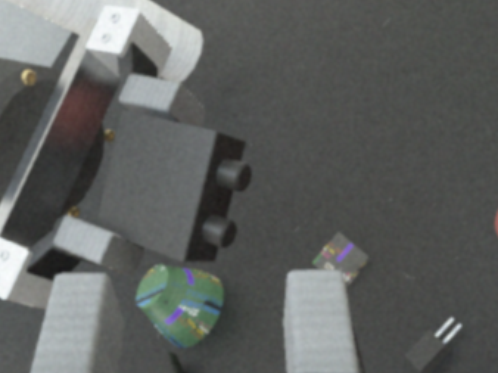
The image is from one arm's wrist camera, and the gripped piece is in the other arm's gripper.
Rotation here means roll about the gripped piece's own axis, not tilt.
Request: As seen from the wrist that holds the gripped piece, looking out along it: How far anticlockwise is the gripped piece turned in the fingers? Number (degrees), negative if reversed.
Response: -16
